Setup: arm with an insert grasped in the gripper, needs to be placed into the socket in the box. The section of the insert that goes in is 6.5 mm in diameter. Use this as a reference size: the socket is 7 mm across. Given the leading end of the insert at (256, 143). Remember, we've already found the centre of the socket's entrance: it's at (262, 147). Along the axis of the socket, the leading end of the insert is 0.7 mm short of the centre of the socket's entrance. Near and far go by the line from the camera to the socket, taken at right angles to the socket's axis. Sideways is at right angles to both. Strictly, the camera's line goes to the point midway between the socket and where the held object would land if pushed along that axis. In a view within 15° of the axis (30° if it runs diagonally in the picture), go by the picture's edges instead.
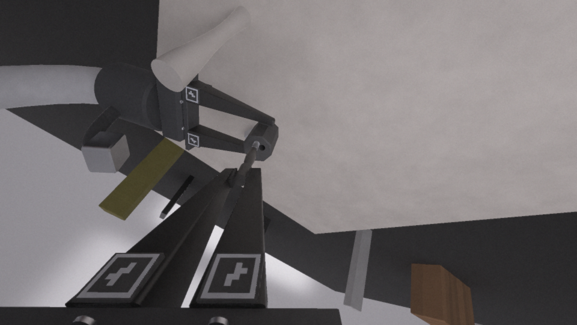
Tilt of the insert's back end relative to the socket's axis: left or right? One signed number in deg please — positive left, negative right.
-2

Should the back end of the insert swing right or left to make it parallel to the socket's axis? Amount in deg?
left, 2°

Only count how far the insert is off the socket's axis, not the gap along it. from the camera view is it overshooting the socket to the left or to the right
to the left

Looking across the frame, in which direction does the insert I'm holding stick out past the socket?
To the left.

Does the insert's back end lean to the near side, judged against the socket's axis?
yes
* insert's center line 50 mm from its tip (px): (247, 163)
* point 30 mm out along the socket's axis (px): (254, 162)
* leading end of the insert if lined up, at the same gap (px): (261, 148)
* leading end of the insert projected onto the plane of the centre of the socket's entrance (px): (256, 143)
